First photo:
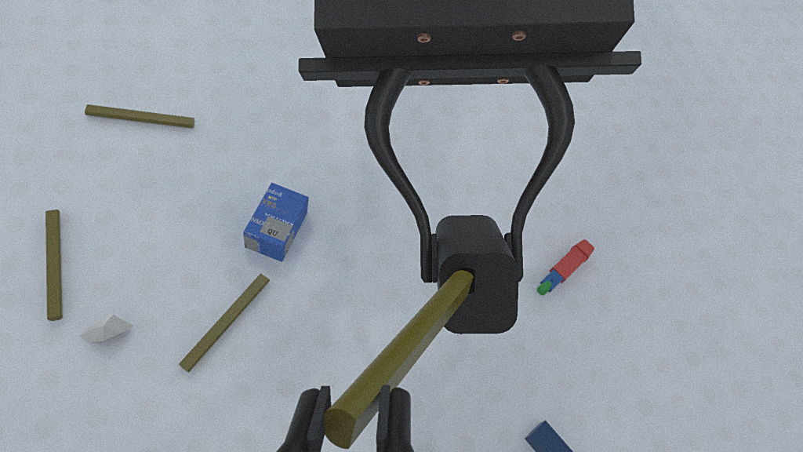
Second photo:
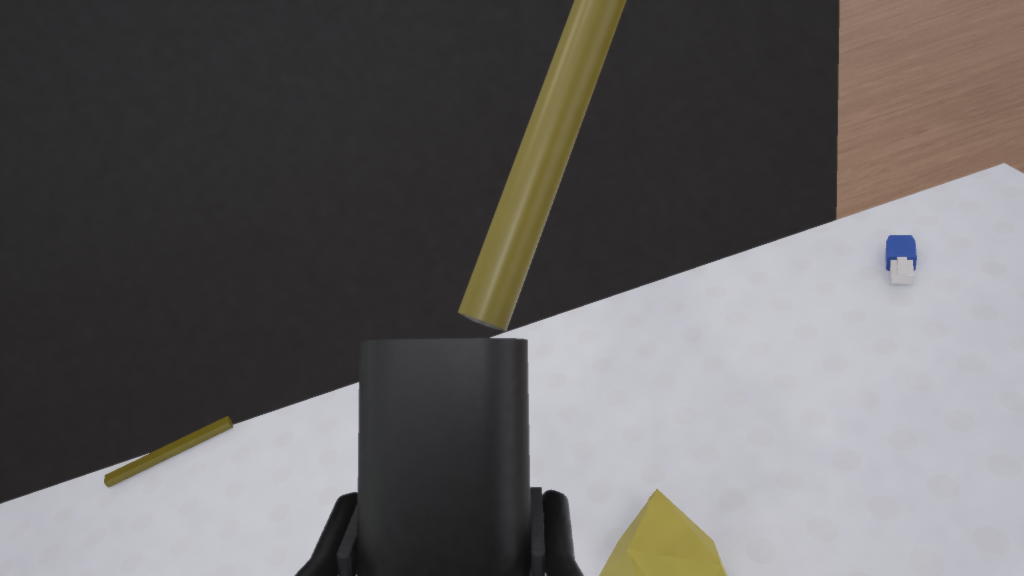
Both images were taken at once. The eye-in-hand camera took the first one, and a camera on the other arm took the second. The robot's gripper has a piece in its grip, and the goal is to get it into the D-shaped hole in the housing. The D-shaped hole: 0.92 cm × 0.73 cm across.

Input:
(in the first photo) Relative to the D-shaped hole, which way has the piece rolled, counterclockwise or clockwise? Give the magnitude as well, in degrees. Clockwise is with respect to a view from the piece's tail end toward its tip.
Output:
clockwise, 16.1°
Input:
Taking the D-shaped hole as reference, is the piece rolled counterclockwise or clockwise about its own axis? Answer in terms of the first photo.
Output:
clockwise
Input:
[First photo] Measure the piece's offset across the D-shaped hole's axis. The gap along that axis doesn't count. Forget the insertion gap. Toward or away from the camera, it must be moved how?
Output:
Away from the camera
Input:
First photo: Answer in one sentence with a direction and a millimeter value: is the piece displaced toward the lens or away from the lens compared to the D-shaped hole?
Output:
It is displaced 0.7 mm toward the lens.
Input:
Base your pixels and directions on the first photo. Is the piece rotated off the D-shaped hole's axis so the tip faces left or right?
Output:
right
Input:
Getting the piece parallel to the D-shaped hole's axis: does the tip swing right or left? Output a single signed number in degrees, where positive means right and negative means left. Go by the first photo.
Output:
-20.5
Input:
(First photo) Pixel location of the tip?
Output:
(463, 283)
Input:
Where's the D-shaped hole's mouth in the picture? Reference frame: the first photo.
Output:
(466, 281)
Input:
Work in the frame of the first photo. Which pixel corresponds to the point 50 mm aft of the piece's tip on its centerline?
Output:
(403, 354)
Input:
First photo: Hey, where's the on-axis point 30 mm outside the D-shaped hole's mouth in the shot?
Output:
(474, 319)
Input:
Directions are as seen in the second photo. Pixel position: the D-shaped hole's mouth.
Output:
(471, 341)
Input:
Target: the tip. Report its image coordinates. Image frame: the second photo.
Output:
(479, 321)
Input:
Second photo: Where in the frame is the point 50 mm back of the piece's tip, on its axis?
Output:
(583, 39)
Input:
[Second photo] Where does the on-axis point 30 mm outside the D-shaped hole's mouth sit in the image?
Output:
(470, 156)
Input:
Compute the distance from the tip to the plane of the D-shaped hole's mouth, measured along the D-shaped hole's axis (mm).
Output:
3.0 mm
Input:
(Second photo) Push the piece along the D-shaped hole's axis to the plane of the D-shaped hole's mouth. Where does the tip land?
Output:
(479, 341)
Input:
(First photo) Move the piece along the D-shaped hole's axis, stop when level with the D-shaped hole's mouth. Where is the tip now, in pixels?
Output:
(462, 280)
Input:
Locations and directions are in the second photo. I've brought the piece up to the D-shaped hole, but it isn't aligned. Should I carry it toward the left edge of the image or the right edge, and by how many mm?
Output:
The left edge, 1.2 mm
